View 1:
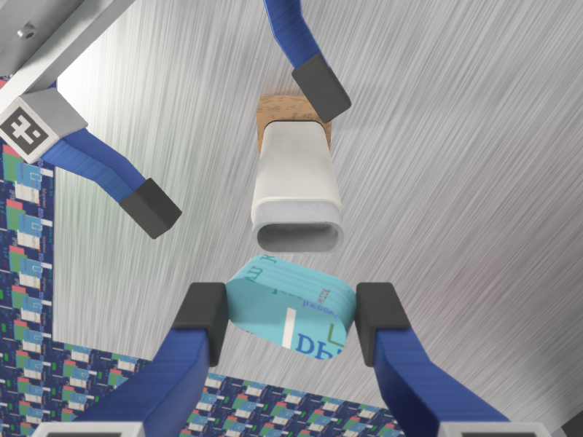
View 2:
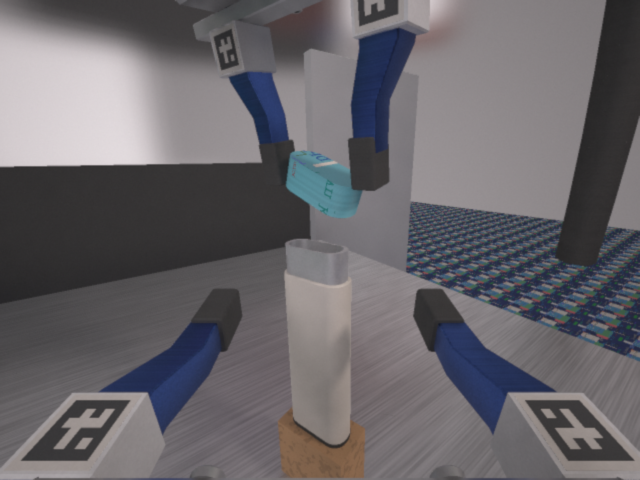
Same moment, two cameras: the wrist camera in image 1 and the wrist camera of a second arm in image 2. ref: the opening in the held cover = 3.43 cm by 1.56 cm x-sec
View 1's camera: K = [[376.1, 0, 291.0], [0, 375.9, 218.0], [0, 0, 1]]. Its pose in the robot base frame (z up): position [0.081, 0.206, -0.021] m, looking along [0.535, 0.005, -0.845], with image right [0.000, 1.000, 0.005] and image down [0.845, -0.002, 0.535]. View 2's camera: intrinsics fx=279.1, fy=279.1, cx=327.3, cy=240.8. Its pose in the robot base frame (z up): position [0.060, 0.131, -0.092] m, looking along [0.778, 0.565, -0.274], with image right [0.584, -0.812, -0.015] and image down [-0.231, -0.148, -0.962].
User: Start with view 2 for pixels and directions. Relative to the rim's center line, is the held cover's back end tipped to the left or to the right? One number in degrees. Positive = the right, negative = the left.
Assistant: 12

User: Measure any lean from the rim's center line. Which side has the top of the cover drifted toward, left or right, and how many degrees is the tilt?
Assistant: Right, 12°
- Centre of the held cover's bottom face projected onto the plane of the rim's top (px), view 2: (321, 243)
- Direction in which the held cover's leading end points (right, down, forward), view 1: [0.37, -0.37, 0.85]

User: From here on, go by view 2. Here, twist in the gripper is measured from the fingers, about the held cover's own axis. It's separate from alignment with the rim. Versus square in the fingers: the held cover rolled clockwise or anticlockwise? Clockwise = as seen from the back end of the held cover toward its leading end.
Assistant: Clockwise

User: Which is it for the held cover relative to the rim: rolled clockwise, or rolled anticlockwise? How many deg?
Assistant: Clockwise, 6 degrees

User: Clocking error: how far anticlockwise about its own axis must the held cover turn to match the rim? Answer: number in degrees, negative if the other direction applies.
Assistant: 6
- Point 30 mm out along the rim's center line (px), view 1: (299, 299)
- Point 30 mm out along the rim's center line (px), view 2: (313, 180)
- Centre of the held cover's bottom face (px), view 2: (320, 197)

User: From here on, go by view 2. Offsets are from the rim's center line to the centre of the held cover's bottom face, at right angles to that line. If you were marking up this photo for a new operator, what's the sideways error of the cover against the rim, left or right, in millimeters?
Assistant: Right, 3 mm

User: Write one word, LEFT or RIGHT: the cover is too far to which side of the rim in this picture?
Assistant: RIGHT
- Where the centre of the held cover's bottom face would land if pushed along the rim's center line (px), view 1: (297, 247)
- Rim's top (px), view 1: (297, 238)
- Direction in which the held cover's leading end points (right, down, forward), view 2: [-0.21, 0.79, 0.57]
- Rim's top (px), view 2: (315, 245)
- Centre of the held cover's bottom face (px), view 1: (298, 290)

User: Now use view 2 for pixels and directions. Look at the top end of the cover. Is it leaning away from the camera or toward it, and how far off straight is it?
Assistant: Toward the camera, 20 degrees

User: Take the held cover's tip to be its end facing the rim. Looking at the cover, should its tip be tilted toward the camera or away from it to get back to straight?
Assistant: toward
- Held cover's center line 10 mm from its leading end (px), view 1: (286, 309)
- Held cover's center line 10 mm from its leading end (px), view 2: (324, 177)

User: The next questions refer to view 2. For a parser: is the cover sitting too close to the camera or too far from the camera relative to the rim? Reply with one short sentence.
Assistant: It is too far from the camera.

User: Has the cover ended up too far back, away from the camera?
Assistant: Yes
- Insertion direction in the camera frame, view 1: [-0.01, -0.54, 0.84]

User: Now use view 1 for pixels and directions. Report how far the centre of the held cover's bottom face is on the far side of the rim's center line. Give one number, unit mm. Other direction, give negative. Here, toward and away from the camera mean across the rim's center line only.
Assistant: 4

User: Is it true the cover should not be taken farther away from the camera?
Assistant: Yes

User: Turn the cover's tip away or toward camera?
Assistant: toward

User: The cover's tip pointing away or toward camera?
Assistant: away

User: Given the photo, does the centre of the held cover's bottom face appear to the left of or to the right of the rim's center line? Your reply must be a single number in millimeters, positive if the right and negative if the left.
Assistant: 0
